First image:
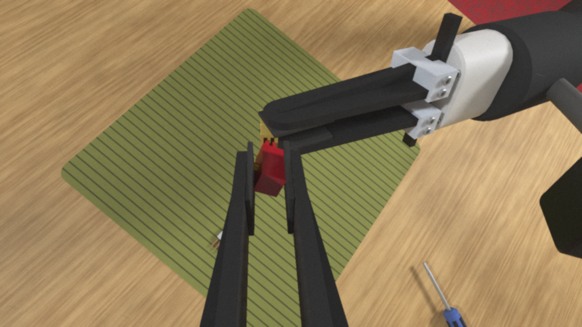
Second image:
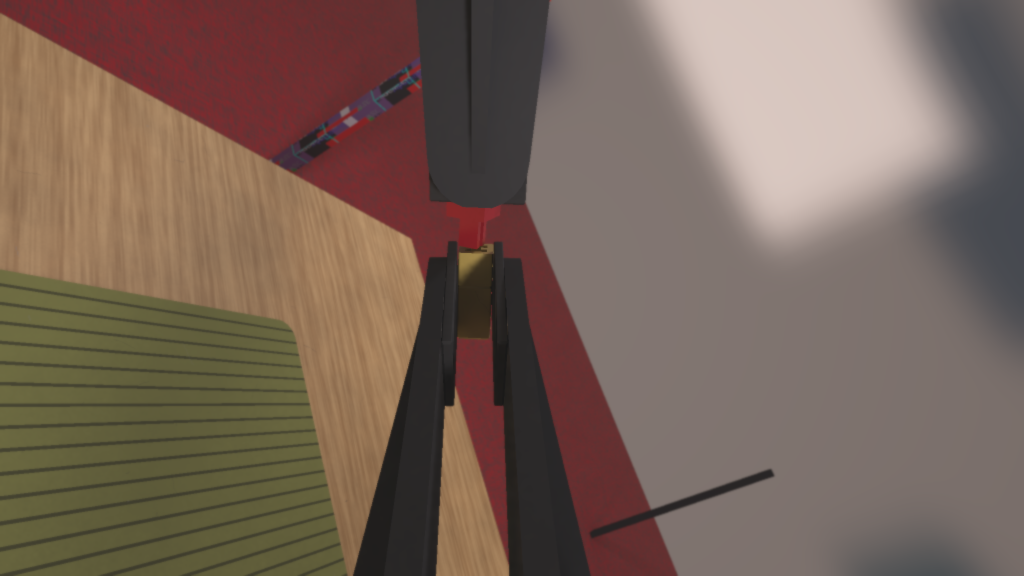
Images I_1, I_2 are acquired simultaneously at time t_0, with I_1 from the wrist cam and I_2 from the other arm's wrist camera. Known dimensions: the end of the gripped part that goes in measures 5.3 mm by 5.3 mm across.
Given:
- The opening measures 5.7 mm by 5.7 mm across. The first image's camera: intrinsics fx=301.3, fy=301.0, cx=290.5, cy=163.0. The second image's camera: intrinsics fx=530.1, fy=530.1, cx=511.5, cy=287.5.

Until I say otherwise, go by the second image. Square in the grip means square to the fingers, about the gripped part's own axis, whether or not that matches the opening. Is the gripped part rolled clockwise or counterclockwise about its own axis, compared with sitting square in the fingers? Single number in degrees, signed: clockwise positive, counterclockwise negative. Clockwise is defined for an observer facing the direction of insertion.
23.2

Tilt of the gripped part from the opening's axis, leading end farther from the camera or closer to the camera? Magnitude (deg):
Closer, 0.9°

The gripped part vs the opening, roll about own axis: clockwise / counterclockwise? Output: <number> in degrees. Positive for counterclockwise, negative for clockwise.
-21.5

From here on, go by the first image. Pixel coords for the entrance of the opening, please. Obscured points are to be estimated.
[269, 142]

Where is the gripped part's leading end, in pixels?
[269, 144]

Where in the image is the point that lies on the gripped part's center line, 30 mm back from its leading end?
[269, 184]

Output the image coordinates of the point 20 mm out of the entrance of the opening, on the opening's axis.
[269, 168]

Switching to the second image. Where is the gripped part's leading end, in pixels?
[471, 245]

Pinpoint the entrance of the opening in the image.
[476, 248]

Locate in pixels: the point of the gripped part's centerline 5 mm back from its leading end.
[472, 227]

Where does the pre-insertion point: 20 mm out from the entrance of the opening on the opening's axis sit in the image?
[478, 172]

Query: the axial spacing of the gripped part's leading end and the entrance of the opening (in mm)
0.8 mm

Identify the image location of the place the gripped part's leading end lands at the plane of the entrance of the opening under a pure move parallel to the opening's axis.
[471, 248]

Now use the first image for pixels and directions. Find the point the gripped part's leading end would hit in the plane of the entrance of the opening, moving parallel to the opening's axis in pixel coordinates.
[269, 144]
